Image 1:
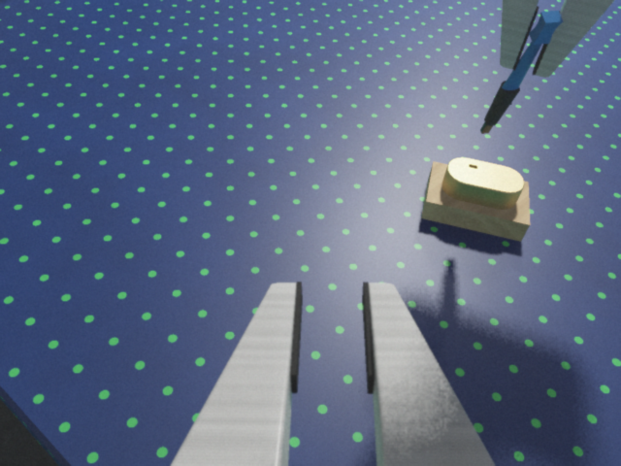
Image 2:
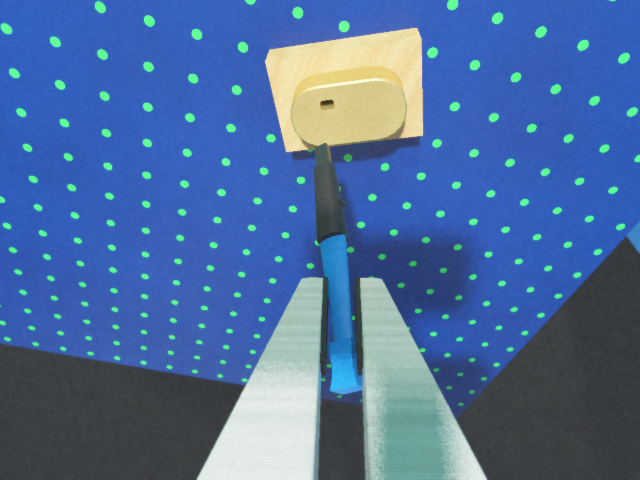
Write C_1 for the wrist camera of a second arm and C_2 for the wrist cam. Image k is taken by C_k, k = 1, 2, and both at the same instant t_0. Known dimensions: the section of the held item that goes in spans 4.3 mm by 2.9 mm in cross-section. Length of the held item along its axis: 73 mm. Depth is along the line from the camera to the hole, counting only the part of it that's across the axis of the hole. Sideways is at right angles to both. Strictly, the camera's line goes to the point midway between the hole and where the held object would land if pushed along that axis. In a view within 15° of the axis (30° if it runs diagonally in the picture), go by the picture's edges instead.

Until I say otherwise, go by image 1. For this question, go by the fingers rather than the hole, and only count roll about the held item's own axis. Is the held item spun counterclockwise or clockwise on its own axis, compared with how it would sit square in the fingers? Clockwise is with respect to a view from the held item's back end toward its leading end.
counterclockwise
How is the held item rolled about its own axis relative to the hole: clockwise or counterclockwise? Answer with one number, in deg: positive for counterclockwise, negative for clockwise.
24
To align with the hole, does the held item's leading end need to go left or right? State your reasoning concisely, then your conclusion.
Leading end at [484, 131], hole at [473, 166]
Gap along the axis ≈ 24.3 mm
Pushed straight in, it lands at [470, 169]
Its miss has a component of 1.7 px left
Scale that way ≈ 1.91 px/mm
Offset = 1.7 / 1.91 = 0.9 mm
Answer: right
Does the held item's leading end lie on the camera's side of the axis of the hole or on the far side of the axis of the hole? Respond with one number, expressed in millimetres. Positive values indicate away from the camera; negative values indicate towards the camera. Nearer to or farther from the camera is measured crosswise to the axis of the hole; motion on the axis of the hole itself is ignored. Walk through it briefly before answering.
Image 1: leading end at [484, 131], hole at [473, 166]
Image 2: leading end at [322, 147], hole at [327, 104]
Let g be the gap along the axis, d the offset away from image 1's camera, and s the offset to the right in image 1
s ≈ -0.9 mm
In image 1 it looks 18.2 mm out along the axis: 0.82 g + 0.57 d = 18.2
In image 2 it looks 12.7 mm out along the axis: 0.41 g - 0.91 d - 0.04 s = 12.7
Solving: g = 24.3 mm, d = -3.0 mm
Answer: -3.0
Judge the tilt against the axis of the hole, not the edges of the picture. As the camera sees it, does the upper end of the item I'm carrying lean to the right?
Yes
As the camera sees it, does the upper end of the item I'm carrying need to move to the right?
No
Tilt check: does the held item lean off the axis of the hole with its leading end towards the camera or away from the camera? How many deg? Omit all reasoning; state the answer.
away, 19°
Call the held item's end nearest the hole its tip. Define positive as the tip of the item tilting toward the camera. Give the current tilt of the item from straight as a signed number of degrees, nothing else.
-19
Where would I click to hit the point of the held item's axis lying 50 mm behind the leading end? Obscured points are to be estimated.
[526, 60]
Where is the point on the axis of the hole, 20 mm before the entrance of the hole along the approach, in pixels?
[484, 135]
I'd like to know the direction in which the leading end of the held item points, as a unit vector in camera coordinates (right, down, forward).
[-0.04, 0.41, 0.91]
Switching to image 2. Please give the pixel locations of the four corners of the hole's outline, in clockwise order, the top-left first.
[319, 101], [333, 99], [334, 108], [320, 110]
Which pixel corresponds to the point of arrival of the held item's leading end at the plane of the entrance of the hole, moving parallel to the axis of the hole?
[324, 112]
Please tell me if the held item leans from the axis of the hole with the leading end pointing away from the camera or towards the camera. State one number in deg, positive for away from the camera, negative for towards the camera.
-18
